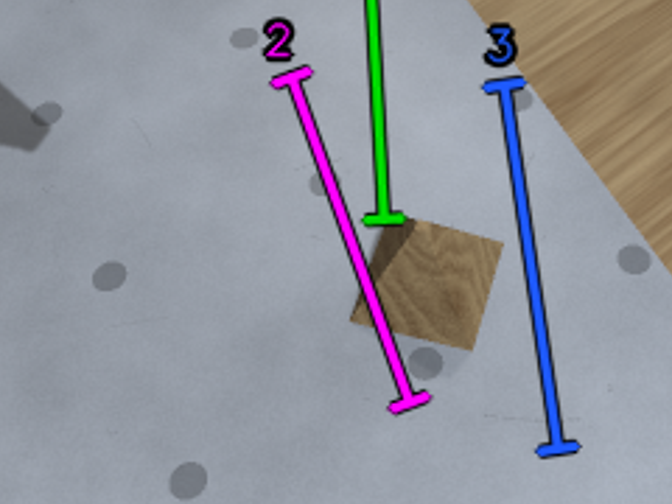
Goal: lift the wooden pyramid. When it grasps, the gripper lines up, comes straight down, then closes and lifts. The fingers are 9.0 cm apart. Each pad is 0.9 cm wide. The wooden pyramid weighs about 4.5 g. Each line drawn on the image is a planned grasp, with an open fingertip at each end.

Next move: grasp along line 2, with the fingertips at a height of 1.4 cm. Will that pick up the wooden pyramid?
No.
